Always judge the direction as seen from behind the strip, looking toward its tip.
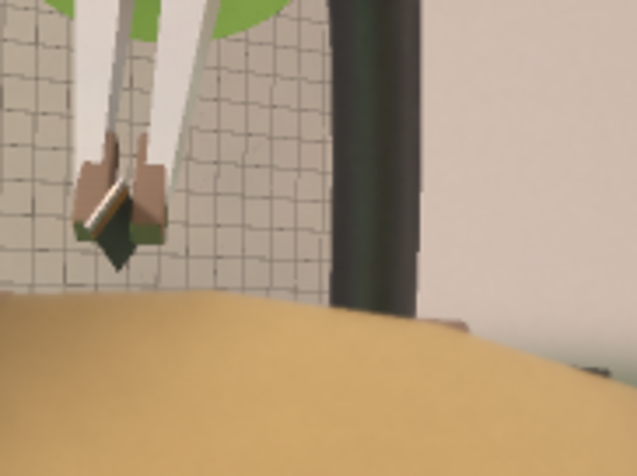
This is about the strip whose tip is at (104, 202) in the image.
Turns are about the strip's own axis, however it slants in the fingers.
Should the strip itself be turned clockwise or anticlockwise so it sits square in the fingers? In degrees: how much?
32° clockwise

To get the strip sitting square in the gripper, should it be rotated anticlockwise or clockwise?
Clockwise

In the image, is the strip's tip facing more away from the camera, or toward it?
Toward
